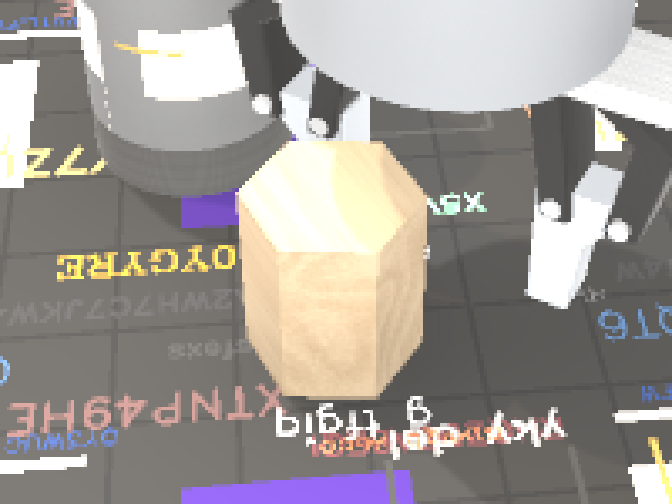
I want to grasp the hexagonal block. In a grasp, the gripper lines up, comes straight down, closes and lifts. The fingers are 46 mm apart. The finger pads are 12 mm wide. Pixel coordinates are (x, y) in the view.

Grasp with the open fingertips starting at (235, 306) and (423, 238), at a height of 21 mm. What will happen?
It's held firmly, and lifts cleanly.
